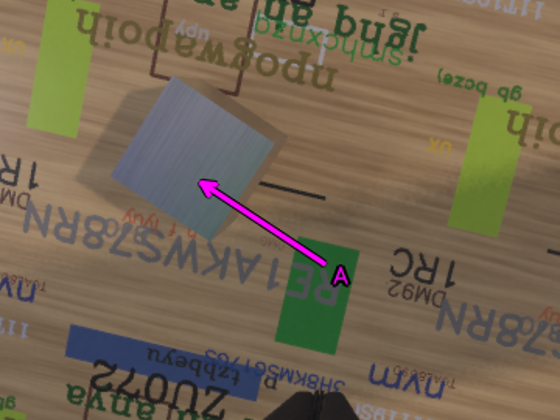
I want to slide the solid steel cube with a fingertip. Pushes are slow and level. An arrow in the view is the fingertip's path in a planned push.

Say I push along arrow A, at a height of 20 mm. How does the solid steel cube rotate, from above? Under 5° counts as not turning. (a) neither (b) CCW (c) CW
c
